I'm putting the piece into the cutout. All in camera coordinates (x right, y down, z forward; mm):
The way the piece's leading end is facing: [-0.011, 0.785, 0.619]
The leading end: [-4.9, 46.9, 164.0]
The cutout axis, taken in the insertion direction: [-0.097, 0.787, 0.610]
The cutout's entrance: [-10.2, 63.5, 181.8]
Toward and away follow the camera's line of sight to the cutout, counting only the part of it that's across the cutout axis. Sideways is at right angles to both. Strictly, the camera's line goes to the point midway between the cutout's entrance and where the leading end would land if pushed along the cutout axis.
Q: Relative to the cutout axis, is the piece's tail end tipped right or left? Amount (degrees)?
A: left, 5°

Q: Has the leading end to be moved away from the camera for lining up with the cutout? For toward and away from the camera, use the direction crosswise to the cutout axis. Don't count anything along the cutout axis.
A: yes

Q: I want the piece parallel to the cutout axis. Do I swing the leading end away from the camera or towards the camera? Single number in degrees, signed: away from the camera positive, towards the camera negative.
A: -1

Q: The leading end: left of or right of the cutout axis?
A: right
